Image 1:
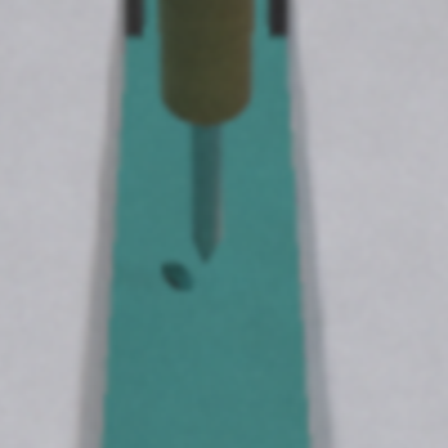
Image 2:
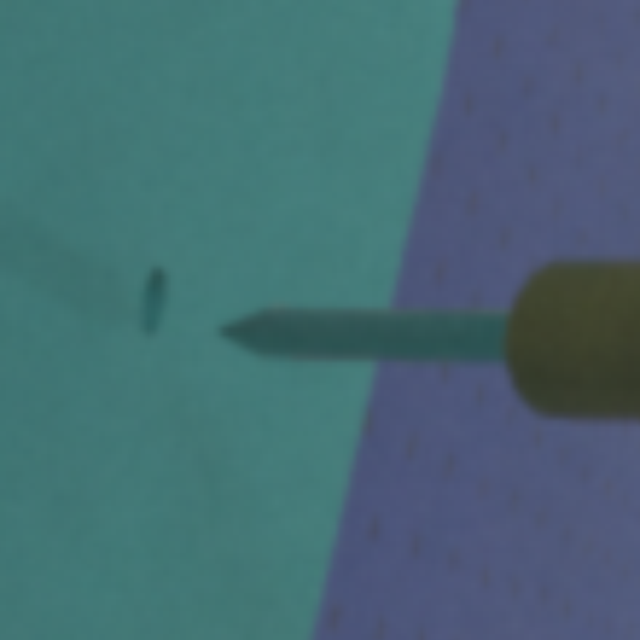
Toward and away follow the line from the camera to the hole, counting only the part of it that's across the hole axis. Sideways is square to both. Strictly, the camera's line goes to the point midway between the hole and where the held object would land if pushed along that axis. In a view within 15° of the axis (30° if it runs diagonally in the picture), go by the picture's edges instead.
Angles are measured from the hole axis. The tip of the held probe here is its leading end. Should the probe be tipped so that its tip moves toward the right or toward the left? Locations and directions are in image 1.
Its tip should move toward the left.

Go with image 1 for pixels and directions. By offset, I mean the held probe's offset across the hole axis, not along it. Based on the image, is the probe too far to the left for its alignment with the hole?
No

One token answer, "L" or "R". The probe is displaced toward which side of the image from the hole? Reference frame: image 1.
R

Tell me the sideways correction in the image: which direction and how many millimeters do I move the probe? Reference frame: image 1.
Left, 1.3 mm

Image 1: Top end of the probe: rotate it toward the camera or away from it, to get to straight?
Away
